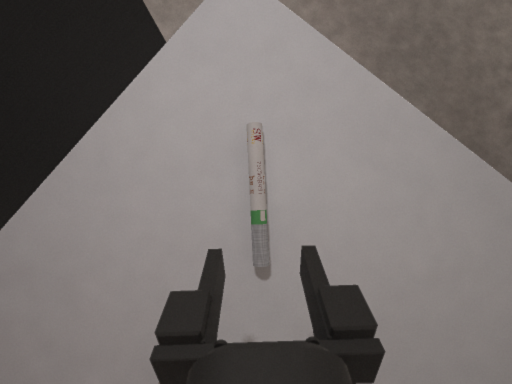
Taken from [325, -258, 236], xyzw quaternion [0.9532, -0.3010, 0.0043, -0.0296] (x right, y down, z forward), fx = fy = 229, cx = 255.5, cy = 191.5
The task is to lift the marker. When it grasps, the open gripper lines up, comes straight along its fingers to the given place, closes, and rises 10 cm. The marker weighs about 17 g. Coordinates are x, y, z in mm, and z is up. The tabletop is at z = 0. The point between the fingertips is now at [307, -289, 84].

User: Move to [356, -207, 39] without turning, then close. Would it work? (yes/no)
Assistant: no

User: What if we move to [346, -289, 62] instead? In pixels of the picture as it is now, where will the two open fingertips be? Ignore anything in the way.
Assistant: [270, 225] and [337, 222]
